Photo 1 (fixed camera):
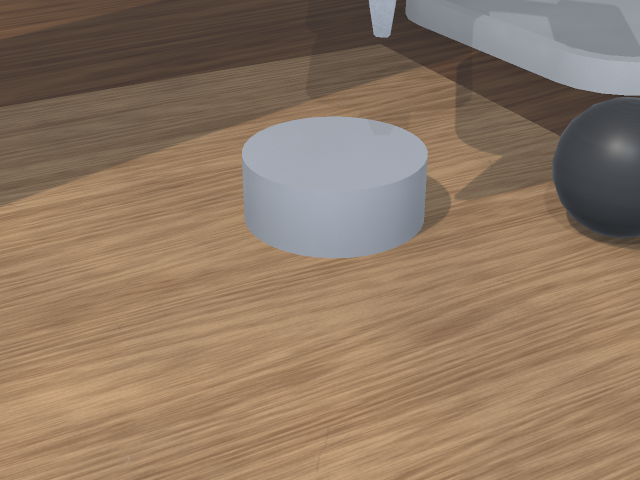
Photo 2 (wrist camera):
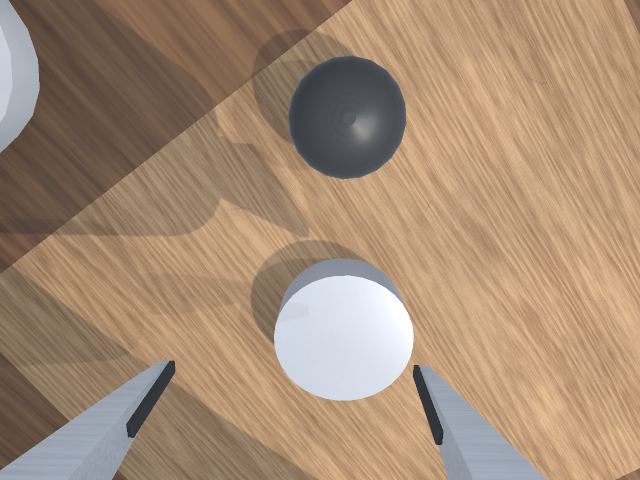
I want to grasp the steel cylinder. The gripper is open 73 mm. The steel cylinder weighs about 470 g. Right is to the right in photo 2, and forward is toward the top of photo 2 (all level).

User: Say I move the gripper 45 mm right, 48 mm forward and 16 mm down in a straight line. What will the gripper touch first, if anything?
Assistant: Nothing
